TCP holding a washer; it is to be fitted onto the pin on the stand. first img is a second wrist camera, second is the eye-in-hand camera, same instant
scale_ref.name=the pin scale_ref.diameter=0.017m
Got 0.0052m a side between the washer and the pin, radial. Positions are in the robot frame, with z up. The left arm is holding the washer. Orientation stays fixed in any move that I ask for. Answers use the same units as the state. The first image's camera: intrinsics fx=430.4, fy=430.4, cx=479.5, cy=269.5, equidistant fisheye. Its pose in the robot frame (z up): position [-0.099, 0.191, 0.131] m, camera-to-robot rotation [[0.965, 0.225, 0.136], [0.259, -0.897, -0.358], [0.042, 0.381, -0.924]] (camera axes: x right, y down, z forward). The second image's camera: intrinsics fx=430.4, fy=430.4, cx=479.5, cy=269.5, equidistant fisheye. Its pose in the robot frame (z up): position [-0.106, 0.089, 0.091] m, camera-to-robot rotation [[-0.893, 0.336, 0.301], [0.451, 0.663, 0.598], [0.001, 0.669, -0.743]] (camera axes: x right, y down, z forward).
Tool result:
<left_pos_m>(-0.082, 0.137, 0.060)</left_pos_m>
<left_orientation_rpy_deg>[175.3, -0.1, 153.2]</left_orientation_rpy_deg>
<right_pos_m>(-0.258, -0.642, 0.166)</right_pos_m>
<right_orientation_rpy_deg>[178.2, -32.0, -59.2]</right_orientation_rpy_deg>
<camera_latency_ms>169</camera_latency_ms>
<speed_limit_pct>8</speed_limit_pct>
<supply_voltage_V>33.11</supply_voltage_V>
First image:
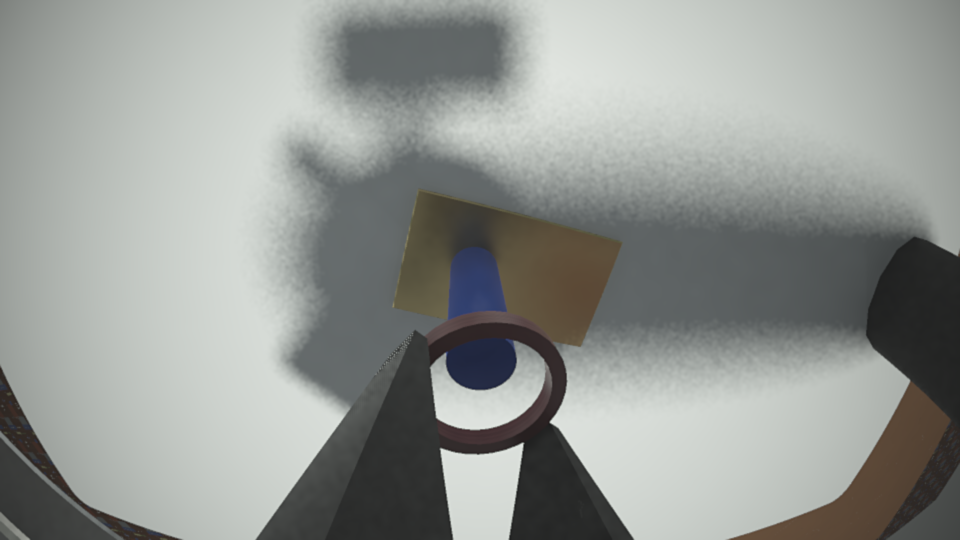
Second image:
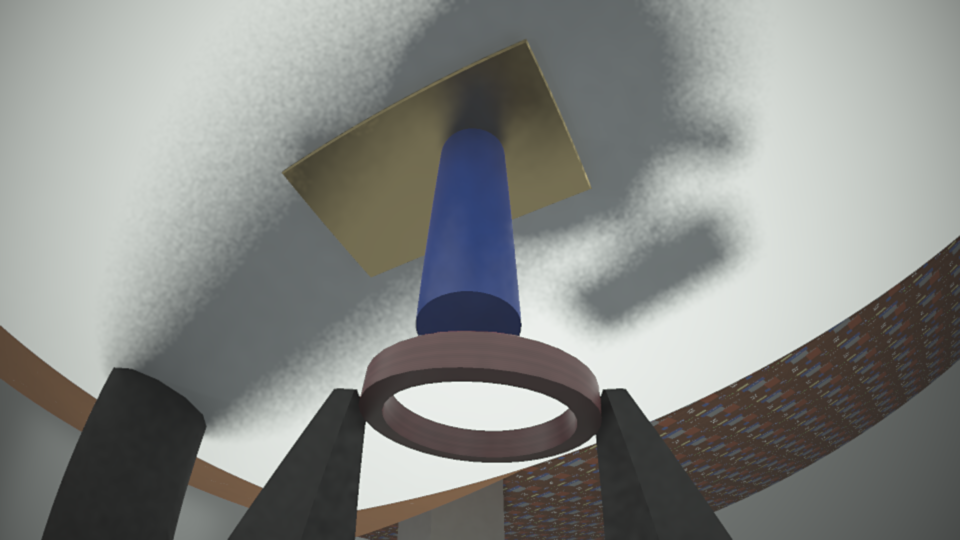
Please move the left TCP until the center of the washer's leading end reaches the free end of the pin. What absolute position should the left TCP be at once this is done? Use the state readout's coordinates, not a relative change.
(-0.081, 0.134, 0.049)

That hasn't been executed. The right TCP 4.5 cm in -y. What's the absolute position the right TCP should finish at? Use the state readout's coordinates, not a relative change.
(-0.258, -0.687, 0.166)

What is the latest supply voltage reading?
33.11 V
